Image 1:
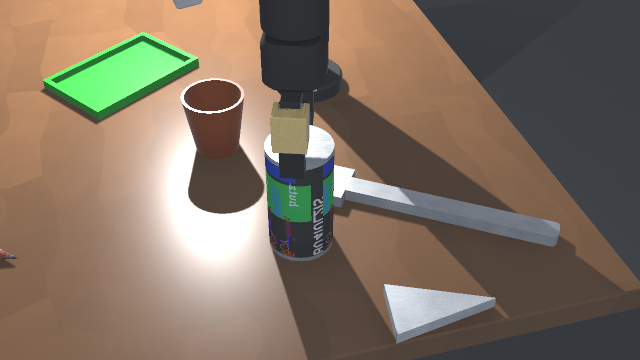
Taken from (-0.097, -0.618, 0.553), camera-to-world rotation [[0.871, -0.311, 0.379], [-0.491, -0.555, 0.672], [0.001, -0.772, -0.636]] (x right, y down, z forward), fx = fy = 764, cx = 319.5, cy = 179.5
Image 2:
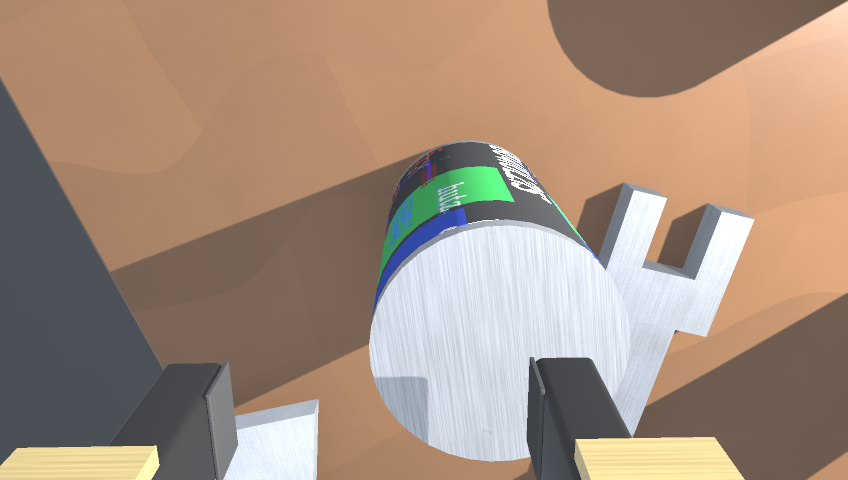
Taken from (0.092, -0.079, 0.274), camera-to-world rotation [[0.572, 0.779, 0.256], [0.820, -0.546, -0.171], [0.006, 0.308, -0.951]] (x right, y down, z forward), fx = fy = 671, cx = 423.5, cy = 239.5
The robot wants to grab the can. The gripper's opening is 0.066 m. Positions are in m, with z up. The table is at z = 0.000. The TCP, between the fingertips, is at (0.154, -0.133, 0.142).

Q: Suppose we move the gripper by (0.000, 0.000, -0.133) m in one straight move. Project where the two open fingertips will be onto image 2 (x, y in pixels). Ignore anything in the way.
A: (318, 229) and (478, 227)

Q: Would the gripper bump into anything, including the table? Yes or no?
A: Yes

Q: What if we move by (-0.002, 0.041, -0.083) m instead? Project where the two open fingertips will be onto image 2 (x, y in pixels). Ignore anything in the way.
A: (391, 202) and (590, 199)

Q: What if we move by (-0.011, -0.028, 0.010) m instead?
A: (84, 458) and (394, 453)

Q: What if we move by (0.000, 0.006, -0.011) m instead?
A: (266, 367) and (543, 363)

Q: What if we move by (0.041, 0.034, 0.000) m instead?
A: (459, 456) and (744, 452)
